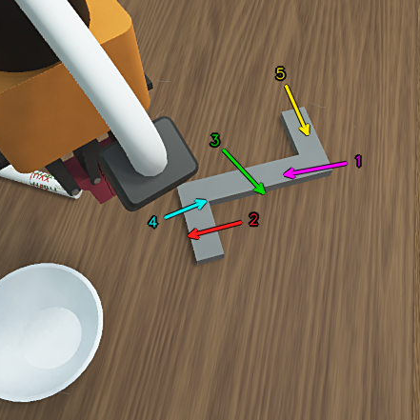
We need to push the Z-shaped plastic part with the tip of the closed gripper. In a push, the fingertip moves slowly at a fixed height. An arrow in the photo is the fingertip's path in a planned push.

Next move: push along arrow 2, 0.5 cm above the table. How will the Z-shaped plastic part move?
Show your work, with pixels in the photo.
The push goes from (240, 222) to (189, 235).
In the photo, it goes mostly left.
The center of mass is at (254, 180).
The push's line passes below the center of mass.
Pushing left, below the center of mass, turns it clockwise.
Answer: It slides, and turns clockwise by about 10° (seen from above).
